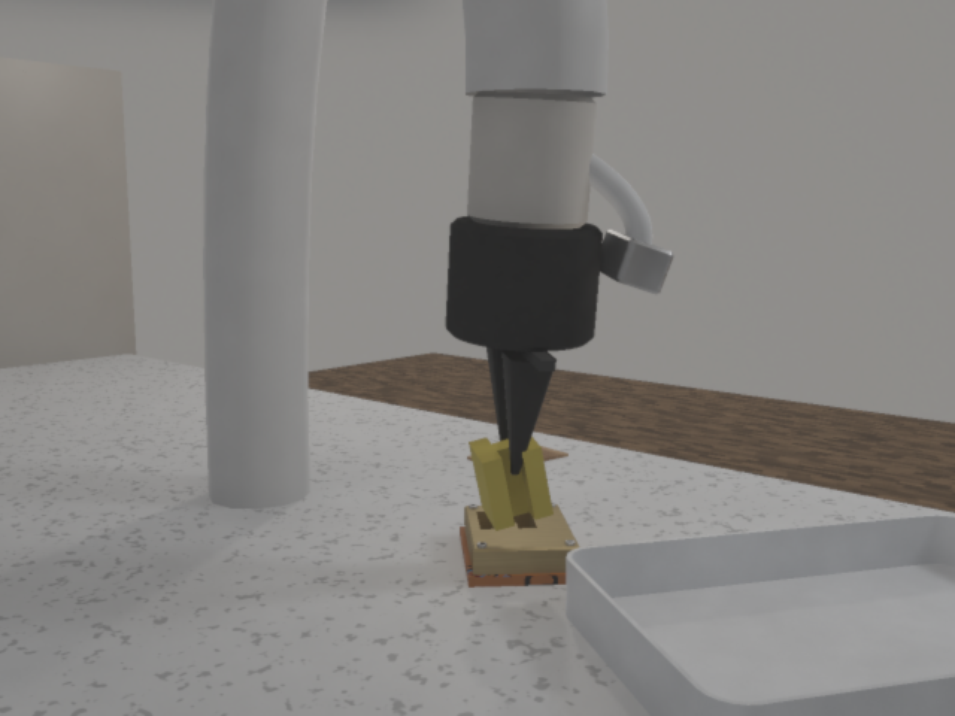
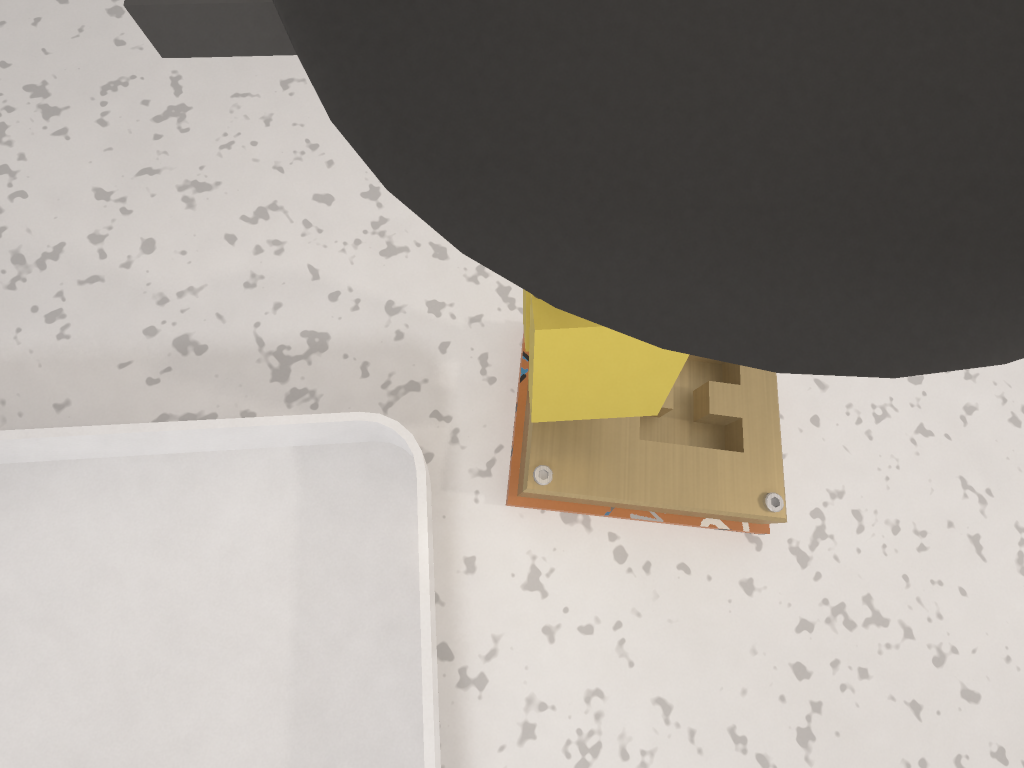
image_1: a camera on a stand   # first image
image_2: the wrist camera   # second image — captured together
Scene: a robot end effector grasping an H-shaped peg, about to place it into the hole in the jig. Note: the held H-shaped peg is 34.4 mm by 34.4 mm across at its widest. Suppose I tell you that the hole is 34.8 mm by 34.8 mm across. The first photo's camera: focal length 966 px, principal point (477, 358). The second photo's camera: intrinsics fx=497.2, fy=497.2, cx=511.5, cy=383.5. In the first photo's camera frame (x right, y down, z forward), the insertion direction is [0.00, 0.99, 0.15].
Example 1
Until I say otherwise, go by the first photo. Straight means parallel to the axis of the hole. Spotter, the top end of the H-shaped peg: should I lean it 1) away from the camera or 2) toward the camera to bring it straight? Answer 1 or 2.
1
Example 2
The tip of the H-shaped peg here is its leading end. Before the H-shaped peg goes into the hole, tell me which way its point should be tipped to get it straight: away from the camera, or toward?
Toward
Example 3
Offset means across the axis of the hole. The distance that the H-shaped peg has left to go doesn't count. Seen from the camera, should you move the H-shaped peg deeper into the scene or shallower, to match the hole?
Deeper
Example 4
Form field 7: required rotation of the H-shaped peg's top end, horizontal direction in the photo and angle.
Right, 10°
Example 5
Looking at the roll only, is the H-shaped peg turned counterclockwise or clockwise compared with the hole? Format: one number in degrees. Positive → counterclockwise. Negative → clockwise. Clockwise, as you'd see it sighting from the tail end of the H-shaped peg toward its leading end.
+8
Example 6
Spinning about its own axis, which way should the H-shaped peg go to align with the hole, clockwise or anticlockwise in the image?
It should go clockwise.
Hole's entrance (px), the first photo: (506, 519)
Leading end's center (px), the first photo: (516, 510)
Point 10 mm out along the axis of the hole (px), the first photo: (506, 504)
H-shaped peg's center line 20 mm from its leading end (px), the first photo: (510, 479)
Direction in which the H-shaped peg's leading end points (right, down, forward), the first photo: [0.19, 0.94, 0.30]
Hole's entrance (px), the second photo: (691, 394)
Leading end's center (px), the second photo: (586, 365)
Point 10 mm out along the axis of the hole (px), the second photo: (705, 385)
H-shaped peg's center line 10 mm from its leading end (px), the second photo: (590, 345)
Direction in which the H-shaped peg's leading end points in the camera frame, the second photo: [0.02, 0.50, 0.87]
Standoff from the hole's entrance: 18.6 mm
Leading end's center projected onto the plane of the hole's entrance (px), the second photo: (571, 385)
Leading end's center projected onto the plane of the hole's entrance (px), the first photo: (516, 541)
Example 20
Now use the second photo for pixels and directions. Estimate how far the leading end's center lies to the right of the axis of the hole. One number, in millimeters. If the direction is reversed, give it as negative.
-40.4
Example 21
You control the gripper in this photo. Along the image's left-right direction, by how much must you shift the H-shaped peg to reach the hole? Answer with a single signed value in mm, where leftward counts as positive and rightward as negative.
-40.4 mm
